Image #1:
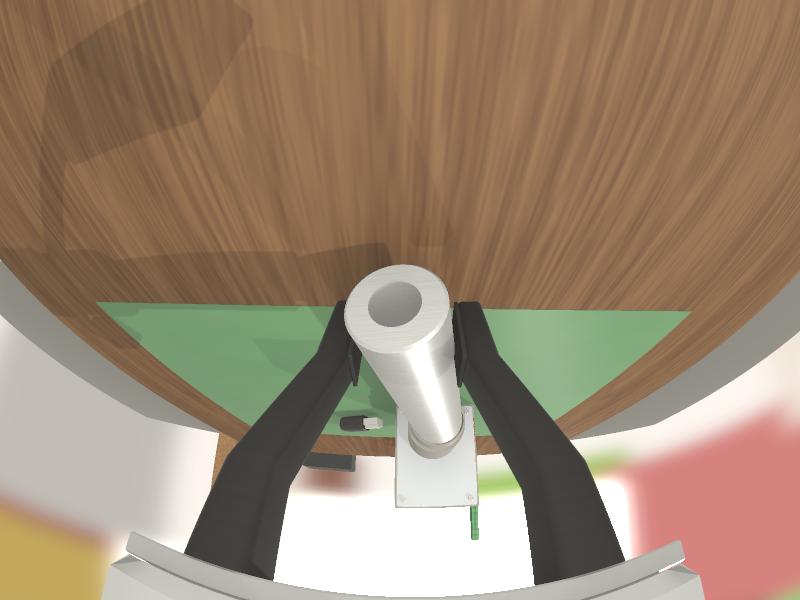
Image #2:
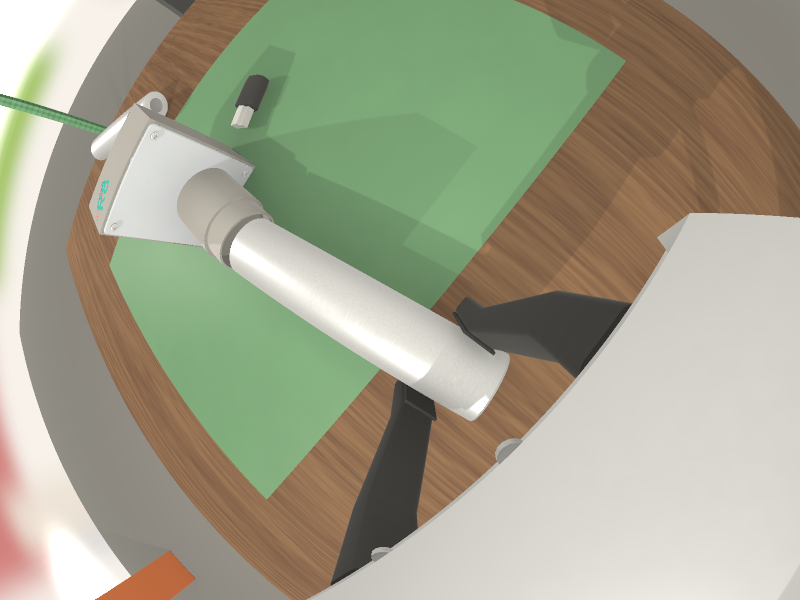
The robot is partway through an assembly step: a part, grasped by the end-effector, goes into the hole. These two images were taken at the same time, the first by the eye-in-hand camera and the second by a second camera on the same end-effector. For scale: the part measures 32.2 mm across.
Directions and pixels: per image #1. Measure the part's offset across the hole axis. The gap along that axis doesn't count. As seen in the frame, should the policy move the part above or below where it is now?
Above
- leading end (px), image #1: (437, 420)
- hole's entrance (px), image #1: (438, 419)
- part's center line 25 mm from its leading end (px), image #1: (433, 409)
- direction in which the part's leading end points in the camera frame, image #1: [0.18, 0.57, 0.80]
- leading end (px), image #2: (252, 246)
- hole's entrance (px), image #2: (248, 241)
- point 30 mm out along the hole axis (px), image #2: (281, 274)
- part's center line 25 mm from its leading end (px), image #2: (285, 267)
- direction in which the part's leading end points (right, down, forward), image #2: [-0.85, -0.48, 0.20]
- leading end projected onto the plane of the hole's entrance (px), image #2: (246, 240)
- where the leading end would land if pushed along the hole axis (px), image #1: (437, 422)
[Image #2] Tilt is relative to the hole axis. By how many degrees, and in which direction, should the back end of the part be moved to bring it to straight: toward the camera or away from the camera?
3°, away from the camera
